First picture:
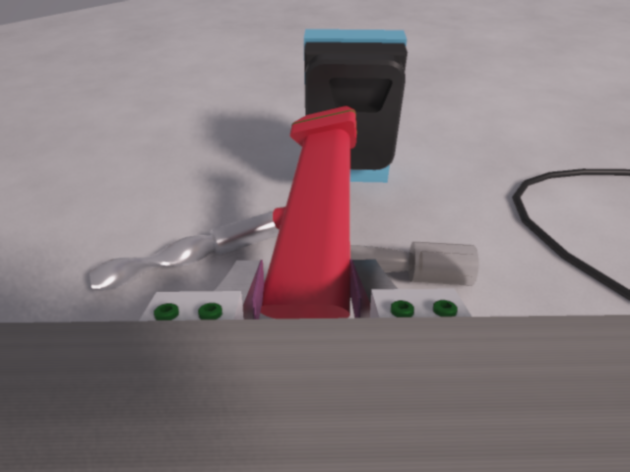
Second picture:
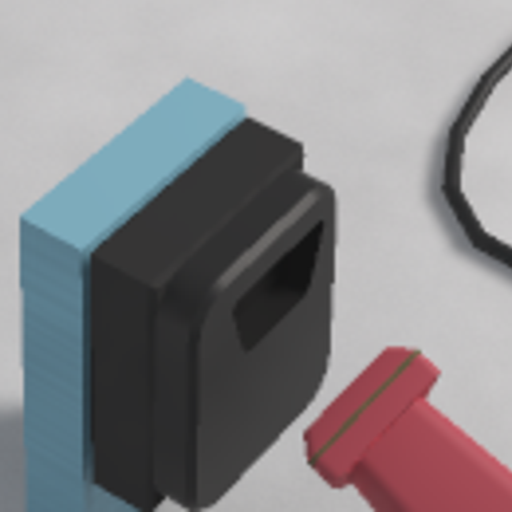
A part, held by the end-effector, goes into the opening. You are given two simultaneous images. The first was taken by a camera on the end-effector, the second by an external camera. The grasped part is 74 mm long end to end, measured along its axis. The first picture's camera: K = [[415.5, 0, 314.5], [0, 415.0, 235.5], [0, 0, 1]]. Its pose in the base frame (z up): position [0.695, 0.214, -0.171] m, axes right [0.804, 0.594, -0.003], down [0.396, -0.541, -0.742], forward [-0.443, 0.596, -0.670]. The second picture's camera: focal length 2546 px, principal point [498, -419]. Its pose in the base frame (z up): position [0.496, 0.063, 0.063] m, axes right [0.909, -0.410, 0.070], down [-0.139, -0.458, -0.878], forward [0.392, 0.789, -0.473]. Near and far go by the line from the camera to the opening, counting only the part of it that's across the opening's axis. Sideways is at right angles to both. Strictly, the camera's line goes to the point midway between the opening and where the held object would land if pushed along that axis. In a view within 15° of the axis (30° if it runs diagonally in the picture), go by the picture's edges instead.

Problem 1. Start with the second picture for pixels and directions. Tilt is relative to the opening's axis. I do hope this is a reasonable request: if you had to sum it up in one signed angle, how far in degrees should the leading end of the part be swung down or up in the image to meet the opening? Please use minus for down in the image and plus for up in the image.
-16°
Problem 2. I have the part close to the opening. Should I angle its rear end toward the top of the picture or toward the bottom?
Top
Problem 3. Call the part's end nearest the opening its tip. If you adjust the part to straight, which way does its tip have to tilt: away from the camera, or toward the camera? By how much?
Away from the camera, 13 degrees
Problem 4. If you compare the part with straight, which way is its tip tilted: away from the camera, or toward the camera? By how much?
Toward the camera, 13 degrees
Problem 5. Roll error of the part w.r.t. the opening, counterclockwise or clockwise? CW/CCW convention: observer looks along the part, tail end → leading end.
Counterclockwise
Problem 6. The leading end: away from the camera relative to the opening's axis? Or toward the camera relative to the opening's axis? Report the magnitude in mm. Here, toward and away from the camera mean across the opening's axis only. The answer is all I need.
Toward, 7 mm
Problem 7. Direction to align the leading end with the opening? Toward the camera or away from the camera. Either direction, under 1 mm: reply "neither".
Away
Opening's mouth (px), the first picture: [359, 95]
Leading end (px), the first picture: [329, 121]
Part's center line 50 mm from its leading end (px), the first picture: [312, 240]
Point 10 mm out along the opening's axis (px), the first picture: [360, 106]
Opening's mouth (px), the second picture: [278, 291]
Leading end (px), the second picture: [344, 397]
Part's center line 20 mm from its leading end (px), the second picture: [435, 488]
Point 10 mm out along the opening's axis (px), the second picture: [327, 318]
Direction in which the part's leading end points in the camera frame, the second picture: [-0.73, -0.61, 0.31]
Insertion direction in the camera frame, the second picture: [-0.85, -0.30, 0.44]
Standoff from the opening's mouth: 22 mm
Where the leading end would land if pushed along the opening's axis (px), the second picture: [234, 337]
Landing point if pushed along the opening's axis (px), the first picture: [330, 96]
